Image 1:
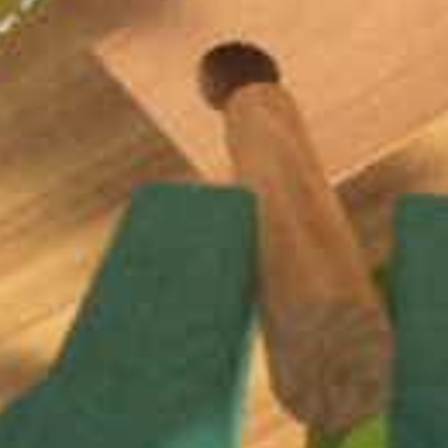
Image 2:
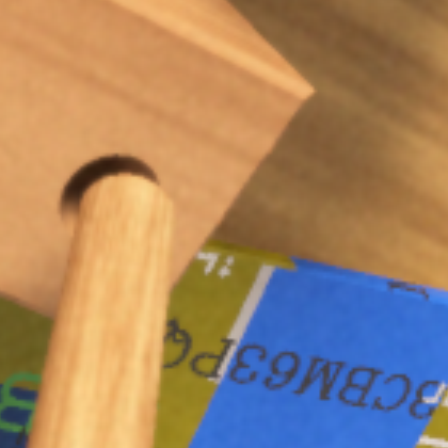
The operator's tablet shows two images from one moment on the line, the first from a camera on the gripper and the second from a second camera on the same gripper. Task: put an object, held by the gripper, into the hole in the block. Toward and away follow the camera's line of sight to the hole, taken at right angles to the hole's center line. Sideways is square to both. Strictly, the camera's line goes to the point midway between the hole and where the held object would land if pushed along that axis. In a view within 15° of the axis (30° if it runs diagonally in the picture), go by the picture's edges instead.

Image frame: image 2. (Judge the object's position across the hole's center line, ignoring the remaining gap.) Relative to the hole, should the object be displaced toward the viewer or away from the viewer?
Away from the viewer

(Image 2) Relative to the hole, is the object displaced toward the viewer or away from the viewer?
Toward the viewer

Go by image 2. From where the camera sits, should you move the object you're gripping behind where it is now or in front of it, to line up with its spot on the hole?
Behind

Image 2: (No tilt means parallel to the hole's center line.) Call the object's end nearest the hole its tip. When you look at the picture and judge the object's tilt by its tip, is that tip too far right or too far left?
The tip is too far right.
